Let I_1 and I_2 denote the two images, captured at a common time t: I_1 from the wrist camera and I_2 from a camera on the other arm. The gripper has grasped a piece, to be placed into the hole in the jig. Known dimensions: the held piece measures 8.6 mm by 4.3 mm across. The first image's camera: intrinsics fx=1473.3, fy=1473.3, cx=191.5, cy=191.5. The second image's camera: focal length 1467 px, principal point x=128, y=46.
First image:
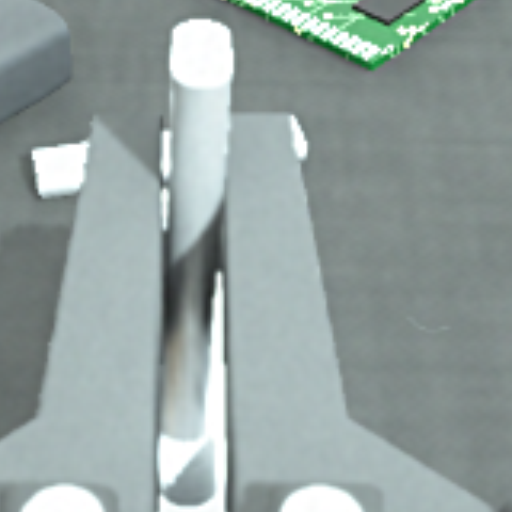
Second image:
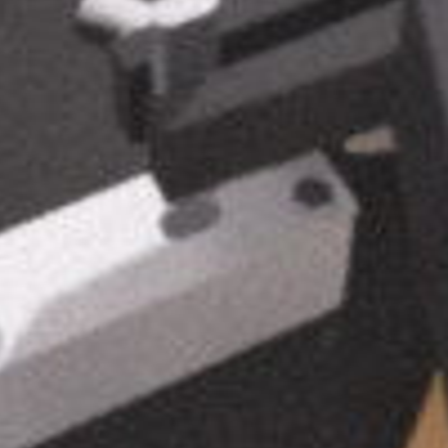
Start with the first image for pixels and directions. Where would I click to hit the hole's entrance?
x=188, y=465
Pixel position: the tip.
x=183, y=407
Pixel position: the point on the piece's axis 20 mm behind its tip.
x=192, y=239
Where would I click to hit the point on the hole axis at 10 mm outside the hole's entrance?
x=189, y=391
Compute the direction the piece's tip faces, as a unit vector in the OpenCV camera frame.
[-0.04, 0.77, 0.64]
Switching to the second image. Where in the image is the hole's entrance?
x=190, y=218
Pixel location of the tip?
x=189, y=191
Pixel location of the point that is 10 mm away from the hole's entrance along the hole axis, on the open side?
x=189, y=178
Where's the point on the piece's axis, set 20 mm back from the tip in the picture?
x=186, y=101
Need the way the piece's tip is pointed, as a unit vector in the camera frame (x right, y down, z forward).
[0.05, 0.66, 0.75]
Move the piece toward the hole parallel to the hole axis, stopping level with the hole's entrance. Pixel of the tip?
x=189, y=221
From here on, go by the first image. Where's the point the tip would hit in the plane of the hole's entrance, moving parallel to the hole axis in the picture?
x=183, y=462
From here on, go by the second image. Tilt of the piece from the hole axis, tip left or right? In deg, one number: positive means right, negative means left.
+1
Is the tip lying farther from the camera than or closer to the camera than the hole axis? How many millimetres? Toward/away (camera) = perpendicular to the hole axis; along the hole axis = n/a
0.6 mm closer
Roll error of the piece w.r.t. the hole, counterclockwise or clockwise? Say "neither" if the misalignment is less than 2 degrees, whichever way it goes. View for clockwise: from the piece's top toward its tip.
neither
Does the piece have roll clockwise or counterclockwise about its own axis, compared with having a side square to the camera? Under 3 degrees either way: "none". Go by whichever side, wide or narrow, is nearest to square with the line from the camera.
counterclockwise
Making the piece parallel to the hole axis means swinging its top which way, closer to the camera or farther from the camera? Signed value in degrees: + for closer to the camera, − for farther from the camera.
+1
